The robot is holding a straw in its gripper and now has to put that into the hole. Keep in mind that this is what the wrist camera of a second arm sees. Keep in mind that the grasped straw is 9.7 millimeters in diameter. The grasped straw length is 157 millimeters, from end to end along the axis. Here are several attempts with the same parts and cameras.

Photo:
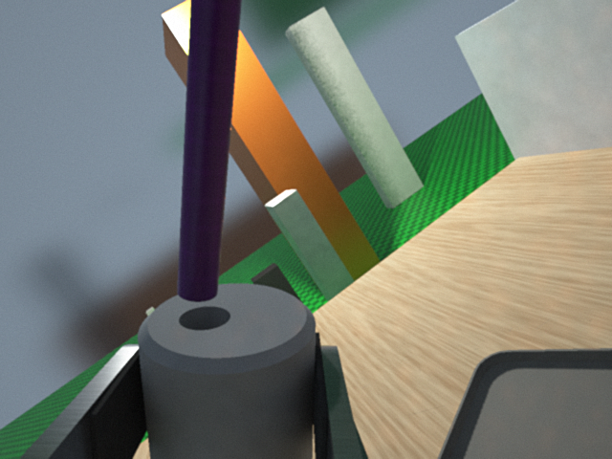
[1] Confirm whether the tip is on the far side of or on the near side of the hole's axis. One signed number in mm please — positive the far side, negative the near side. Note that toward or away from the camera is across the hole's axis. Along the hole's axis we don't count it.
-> -1.8
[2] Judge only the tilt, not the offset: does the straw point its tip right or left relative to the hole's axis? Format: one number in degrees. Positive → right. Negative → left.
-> -6
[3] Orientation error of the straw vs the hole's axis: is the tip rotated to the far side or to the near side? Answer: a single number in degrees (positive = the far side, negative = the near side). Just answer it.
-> 6
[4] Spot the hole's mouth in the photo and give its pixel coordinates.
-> (204, 317)
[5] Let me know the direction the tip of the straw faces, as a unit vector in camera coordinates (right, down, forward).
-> [-0.14, 0.93, 0.35]

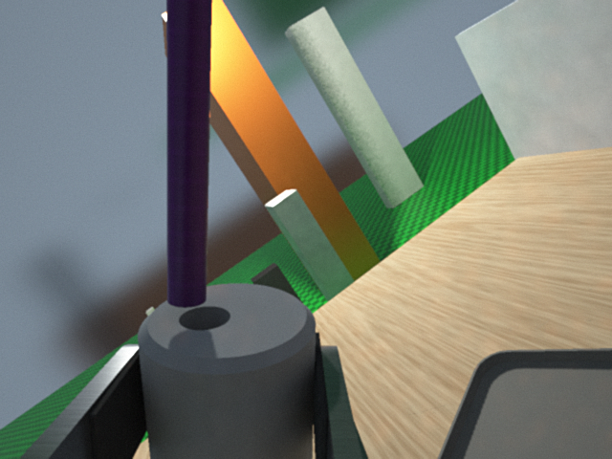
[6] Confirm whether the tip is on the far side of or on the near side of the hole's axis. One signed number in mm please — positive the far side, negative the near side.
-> 3.0
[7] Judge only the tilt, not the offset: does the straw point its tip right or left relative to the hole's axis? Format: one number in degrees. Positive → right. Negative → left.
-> -4
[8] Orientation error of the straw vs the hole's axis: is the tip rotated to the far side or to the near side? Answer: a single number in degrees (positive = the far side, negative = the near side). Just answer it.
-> -1
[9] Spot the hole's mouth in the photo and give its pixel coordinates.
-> (204, 317)
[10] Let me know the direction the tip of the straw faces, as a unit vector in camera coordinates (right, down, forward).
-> [-0.07, 0.97, 0.24]

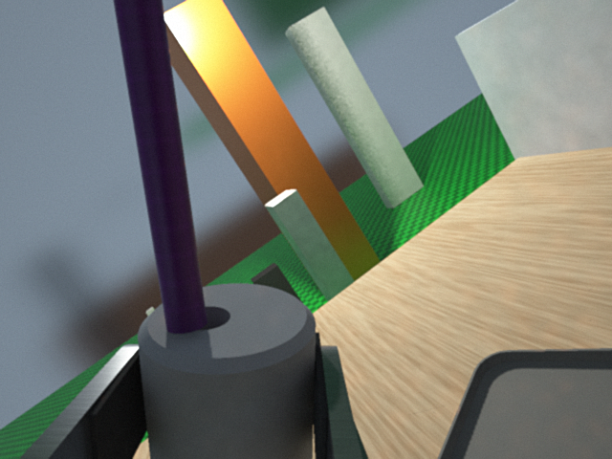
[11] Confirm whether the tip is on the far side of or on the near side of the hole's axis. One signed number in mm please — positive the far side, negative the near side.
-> -4.2
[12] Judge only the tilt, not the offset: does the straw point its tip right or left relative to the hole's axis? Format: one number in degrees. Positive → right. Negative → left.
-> 4
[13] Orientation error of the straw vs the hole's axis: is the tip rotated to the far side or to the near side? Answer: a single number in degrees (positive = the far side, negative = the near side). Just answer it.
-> -5
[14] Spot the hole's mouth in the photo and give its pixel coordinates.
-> (204, 317)
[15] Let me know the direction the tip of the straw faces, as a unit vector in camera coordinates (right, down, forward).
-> [0.08, 0.97, 0.21]

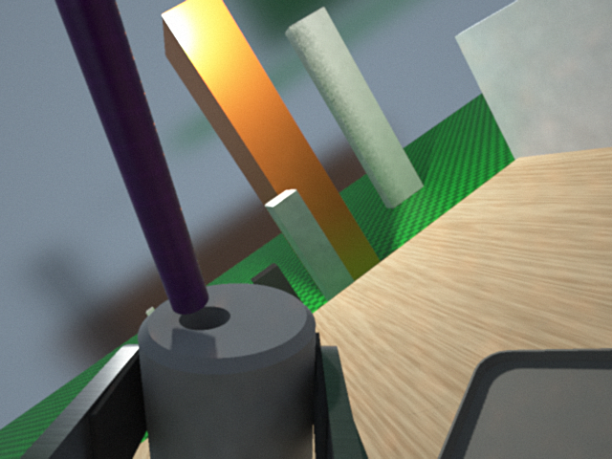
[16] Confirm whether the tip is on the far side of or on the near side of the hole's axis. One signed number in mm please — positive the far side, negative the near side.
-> 3.3
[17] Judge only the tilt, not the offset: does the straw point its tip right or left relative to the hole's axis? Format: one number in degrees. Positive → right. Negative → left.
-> 12
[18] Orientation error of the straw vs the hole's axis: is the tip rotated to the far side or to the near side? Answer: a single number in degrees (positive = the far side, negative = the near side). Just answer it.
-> 13
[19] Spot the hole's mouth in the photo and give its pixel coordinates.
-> (204, 317)
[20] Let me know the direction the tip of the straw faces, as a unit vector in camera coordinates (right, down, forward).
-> [0.13, 0.84, 0.52]

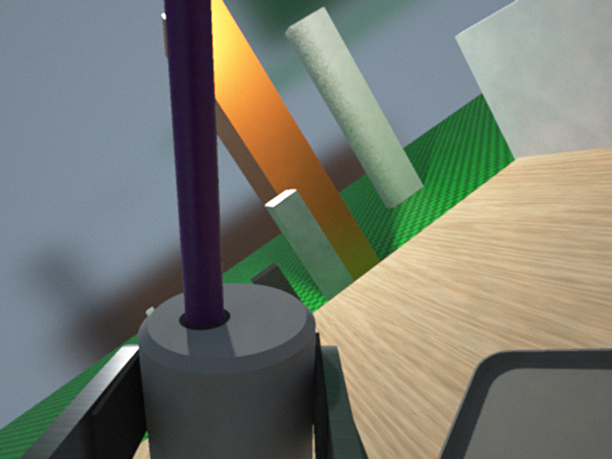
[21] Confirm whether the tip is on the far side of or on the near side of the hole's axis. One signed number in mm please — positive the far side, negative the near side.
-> 0.0
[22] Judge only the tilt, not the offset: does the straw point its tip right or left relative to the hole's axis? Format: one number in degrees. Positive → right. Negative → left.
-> 0
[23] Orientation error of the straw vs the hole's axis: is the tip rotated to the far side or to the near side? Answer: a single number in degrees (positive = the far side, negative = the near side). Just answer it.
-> 0
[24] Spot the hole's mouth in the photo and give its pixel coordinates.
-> (204, 317)
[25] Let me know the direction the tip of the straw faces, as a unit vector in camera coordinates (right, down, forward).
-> [-0.02, 0.96, 0.28]

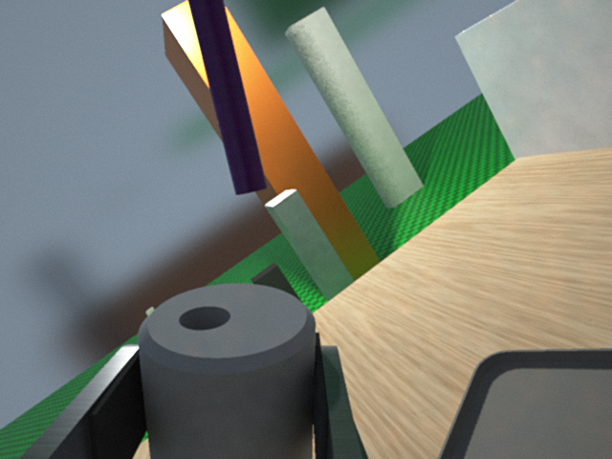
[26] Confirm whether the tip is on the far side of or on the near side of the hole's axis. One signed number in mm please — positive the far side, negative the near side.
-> 25.0
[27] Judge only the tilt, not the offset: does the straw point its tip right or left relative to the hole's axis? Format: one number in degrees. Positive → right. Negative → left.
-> 12
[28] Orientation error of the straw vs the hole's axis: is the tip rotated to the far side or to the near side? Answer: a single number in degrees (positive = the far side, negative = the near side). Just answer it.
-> -9
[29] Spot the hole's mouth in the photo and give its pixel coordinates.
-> (204, 317)
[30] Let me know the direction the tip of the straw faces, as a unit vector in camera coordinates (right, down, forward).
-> [0.21, 0.96, 0.17]

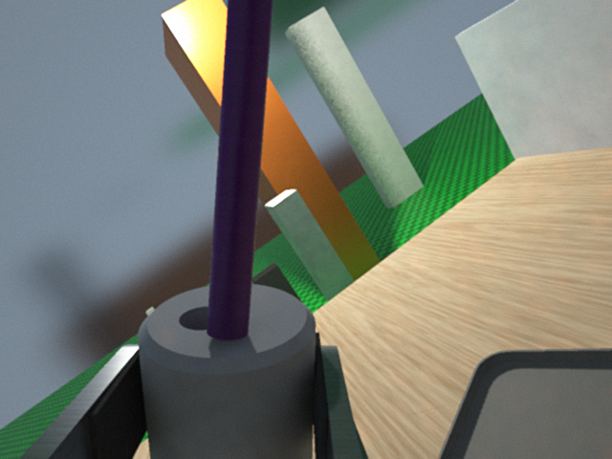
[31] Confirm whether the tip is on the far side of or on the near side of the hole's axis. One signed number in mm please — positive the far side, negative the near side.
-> -10.3
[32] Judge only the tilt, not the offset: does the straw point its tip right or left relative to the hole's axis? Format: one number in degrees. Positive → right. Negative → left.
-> -6
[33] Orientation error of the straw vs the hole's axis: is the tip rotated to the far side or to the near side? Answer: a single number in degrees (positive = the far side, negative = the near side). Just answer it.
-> -8
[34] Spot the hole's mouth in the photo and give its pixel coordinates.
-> (204, 317)
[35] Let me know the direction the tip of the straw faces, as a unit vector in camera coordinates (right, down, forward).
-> [-0.09, 0.99, 0.13]

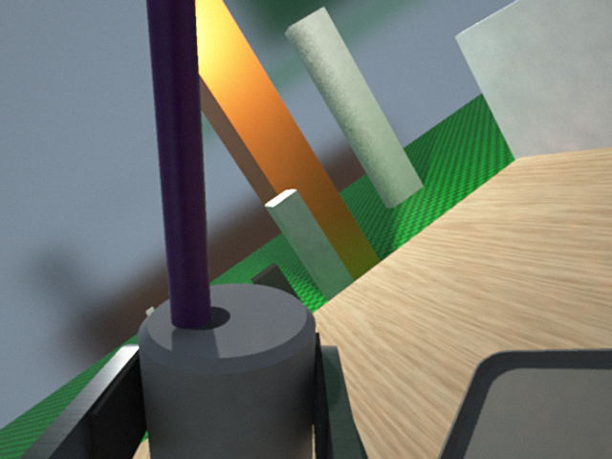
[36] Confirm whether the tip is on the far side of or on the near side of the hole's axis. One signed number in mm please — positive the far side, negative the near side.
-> -2.5
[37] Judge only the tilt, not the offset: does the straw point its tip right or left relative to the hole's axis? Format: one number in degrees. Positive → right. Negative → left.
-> 0
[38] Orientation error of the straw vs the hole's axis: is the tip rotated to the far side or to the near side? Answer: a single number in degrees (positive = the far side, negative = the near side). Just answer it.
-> 0
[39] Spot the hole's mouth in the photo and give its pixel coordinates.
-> (204, 317)
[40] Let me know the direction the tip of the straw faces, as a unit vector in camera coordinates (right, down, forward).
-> [-0.02, 0.96, 0.28]
